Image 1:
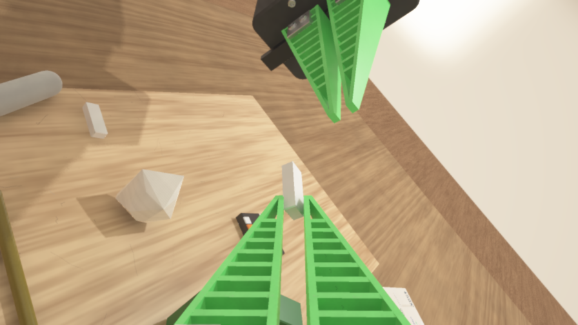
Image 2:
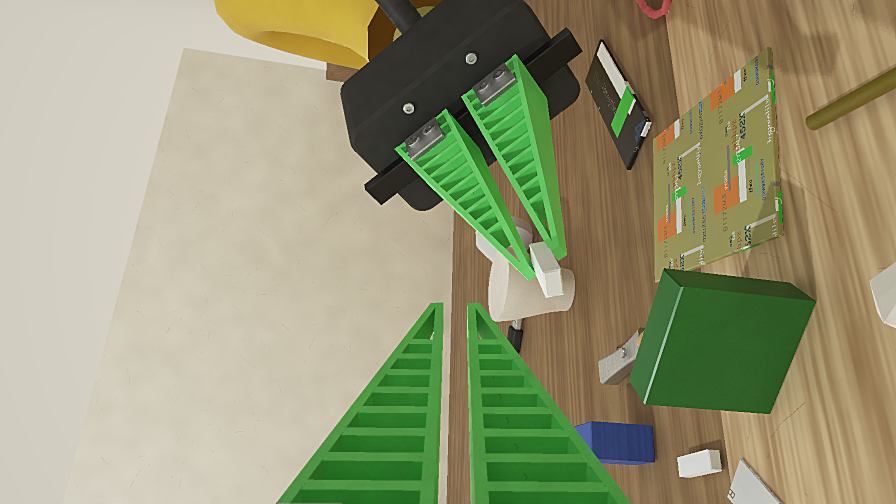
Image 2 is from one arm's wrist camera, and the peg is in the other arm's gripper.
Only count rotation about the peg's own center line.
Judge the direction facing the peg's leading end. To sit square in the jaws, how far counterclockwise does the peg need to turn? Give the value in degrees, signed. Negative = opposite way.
28

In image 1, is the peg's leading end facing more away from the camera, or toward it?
away

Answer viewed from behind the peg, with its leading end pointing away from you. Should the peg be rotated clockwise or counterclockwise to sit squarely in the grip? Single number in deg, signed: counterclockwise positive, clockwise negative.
-28
